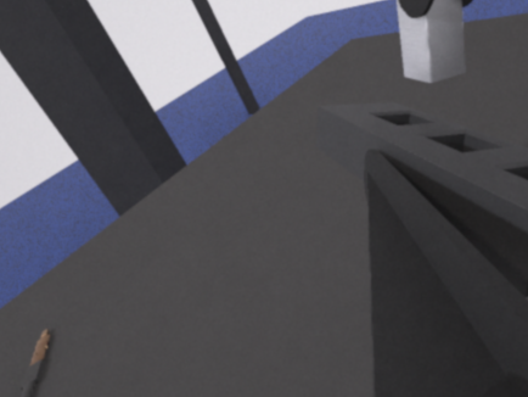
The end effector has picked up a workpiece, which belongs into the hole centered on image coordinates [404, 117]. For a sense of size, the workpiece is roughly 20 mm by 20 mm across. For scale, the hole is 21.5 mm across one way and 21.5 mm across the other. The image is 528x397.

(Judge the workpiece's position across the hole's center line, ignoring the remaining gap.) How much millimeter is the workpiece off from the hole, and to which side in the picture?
11.1 mm to the right

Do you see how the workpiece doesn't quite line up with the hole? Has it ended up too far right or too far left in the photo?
It's ended up too far right.

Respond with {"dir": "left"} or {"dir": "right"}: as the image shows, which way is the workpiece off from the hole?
{"dir": "right"}

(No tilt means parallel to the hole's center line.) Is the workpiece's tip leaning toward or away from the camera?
It's leaning away from the camera.

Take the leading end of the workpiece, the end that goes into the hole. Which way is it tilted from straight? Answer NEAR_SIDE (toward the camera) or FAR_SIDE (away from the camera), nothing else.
FAR_SIDE

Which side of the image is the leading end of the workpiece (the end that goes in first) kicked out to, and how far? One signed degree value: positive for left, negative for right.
-10°

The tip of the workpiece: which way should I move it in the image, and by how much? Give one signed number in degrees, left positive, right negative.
10°

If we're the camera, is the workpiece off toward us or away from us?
away from us
